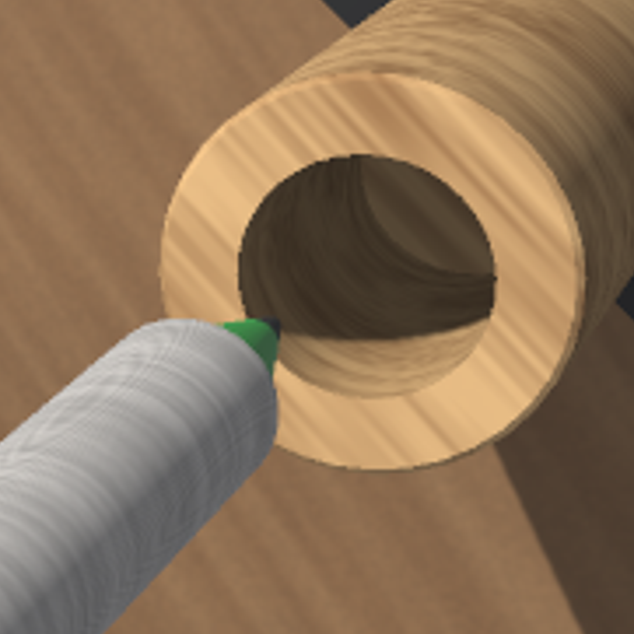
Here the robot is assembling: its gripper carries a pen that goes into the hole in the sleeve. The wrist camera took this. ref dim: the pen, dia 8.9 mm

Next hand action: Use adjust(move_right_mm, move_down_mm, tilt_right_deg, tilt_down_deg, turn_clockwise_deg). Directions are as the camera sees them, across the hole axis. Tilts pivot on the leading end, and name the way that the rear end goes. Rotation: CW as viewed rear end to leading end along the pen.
adjust(1.2, 1.1, 0, 0, 0)

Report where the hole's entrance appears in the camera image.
(364, 277)

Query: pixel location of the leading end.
(272, 324)

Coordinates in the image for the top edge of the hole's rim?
(377, 155)

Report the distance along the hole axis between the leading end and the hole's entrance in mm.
16.1 mm

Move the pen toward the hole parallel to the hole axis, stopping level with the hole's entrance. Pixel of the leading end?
(344, 255)

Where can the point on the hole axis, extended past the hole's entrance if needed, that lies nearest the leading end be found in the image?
(293, 348)
